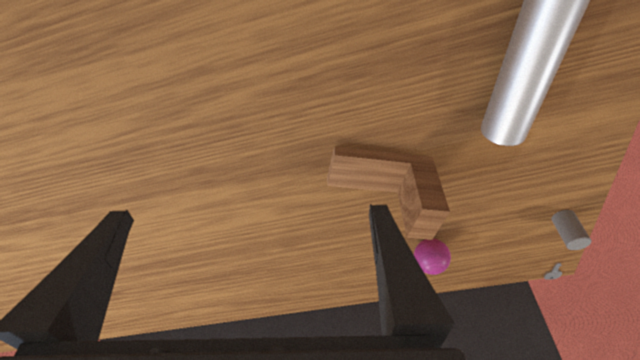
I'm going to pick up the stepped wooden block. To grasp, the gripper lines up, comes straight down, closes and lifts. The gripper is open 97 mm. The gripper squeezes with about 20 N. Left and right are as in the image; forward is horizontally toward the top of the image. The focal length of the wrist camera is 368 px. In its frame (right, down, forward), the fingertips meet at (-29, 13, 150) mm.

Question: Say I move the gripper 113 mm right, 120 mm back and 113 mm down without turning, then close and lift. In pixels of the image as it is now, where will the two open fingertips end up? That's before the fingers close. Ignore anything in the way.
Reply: (360, 195) and (473, 192)

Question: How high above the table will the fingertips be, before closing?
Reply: 29 mm

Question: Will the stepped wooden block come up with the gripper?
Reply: Yes.
